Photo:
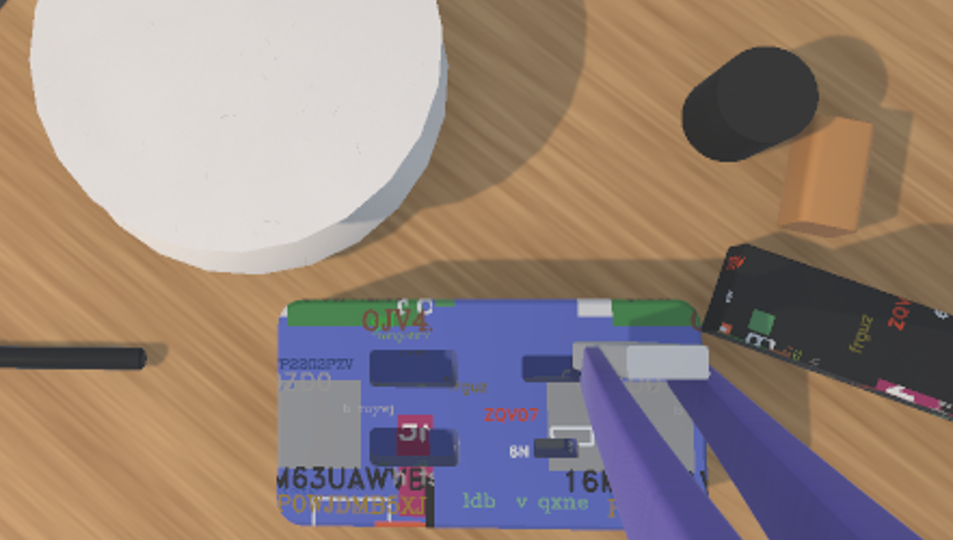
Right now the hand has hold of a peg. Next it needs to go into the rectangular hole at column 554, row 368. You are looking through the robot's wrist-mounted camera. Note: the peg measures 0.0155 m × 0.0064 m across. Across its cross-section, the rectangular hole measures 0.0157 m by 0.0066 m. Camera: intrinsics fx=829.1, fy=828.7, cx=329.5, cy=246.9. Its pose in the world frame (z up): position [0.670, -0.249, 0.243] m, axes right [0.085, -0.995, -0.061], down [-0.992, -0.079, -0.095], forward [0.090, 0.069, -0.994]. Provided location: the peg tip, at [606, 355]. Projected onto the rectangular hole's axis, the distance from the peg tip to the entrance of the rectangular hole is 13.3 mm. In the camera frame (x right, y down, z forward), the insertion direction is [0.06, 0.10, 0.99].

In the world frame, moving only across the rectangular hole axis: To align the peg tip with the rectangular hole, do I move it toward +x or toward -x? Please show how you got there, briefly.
Move to the right ≈ -9.2 mm, along [0.09, -1.00, 0.00]
Move toward the bottom of the picture ≈ 3.7 mm, along [-1.00, -0.09, 0.00]
x: -9.2 × 0.09 + 3.7 × -1.0 = -4.5 mm
Final answer: -x
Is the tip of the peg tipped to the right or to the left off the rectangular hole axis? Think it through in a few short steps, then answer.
Tip at [606, 355]
30 mm back along its center line: [657, 361]
If it were straight, that would be at [647, 360]
The difference has a component of 9.5 px to the right
At about 5.24 px/mm, that's 9.5 / 5.24 = 1.8 mm
Its rear end leans asin(1.8 / 30) = 3° that way, so its tip points to the left
Final answer: Left
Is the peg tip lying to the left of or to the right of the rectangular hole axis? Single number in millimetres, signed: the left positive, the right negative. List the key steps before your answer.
Tip at [606, 355], rectangular hole at [554, 368]
Gap along the axis ≈ 13.3 mm
Pushed straight in, it lands at [591, 353]
Its miss has a component of 37.7 px to the right
Scale that way ≈ 4.11 px/mm
Offset = 37.7 / 4.11 = 9.2 mm
Final answer: -9.2
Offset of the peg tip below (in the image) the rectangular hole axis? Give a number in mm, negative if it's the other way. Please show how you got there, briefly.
Tip at [606, 355], rectangular hole at [554, 368]
Gap along the axis ≈ 13.3 mm
Pushed straight in, it lands at [591, 353]
Its miss has a component of 15.1 px toward the top of the picture
Scale that way ≈ 4.08 px/mm
Offset = 15.1 / 4.08 = 3.7 mm
Final answer: -3.7
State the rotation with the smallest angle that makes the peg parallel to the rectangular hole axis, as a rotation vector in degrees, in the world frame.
[-3, 0, 0]
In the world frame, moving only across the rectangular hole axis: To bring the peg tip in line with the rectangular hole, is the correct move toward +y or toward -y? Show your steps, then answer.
Move to the right ≈ -9.2 mm, along [0.09, -1.00, 0.00]
Move toward the bottom of the picture ≈ 3.7 mm, along [-1.00, -0.09, 0.00]
y: -9.2 × -1.0 + 3.7 × -0.09 = 8.9 mm
Final answer: +y
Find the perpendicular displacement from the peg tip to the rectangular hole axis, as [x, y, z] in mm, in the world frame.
[-4.5, 8.8, 0.0]
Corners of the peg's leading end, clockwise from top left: [572, 341], [639, 341], [640, 369], [573, 369]
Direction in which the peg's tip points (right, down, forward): [0.00, 0.09, 1.00]
